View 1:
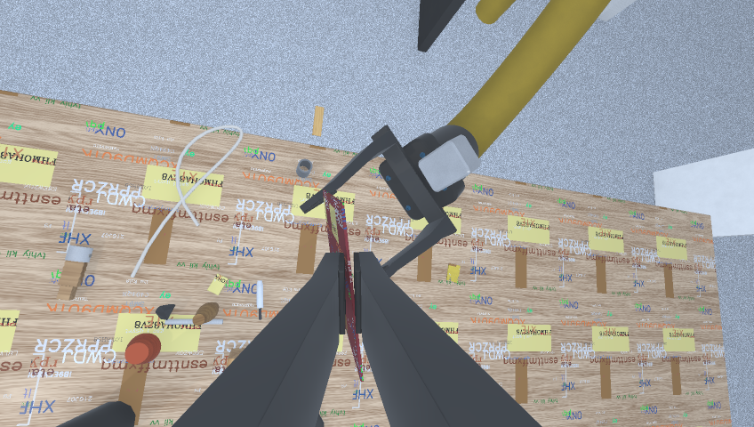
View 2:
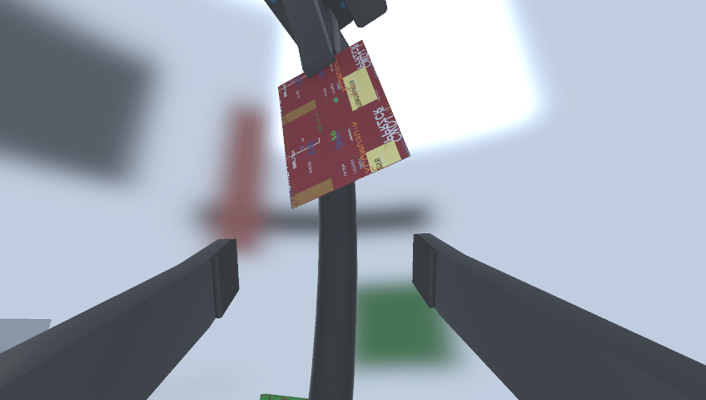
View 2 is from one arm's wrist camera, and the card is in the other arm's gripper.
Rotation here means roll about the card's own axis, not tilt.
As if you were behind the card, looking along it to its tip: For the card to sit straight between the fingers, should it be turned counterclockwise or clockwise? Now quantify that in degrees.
5.2° clockwise
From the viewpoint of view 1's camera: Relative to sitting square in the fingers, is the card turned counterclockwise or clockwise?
counterclockwise
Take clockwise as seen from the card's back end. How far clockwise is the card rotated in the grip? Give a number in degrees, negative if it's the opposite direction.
-5.2
